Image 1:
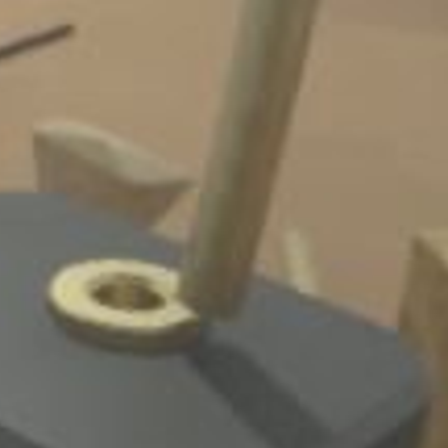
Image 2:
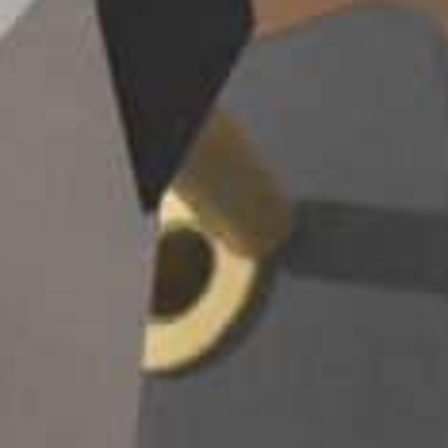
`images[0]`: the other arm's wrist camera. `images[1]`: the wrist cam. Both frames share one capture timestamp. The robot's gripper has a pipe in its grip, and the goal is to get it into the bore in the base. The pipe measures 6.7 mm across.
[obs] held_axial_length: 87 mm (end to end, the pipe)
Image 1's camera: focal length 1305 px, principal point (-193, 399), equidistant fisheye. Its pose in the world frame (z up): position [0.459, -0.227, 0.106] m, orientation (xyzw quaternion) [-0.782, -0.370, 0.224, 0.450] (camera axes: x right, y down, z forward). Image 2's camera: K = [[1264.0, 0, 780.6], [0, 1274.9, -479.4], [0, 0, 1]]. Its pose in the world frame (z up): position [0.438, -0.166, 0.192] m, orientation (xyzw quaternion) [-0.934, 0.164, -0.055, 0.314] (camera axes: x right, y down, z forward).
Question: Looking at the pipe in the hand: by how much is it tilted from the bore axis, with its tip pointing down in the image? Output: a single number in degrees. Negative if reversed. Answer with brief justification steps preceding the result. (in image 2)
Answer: Tip at (257, 221)
10 mm back along its center line: (230, 188)
If it were straight, that would be at (221, 202)
The difference has a component of 17.0 px up in the image
At about 13.21 px/mm, that's 17.0 / 13.21 = 1.3 mm
Its back end leans asin(1.3 / 10) = 7° that way, so its tip points down in the image
Answer: +7

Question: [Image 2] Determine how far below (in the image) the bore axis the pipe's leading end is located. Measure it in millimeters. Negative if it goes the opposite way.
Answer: -6.3

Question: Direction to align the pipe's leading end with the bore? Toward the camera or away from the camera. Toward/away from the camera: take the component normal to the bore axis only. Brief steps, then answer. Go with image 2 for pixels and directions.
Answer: Image 2: tip at (257, 221), bore at (170, 270)
Image 1: tip at (207, 303), bore at (128, 291)
Let g be the gap along the axis, d the offset away from image 2's camera, and s the offset downward in image 2
s ≈ -6.3 mm
In image 2 it looks -5.4 mm out along the axis: 0.4 g + 0.92 d + 0.05 s = -5.4
In image 1 it looks -0.3 mm out along the axis: 0.91 g + 0.4 d - 0.11 s = -0.3
Solving: g = 1.7 mm, d = -6.2 mm
Answer: away
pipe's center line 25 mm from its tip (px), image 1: (269, 51)
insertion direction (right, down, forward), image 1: [0.02, 0.87, 0.50]
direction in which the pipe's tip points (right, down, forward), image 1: [-0.11, 0.86, 0.49]
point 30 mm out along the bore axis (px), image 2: (22, 218)
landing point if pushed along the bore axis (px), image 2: (263, 224)
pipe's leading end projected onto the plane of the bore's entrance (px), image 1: (205, 319)
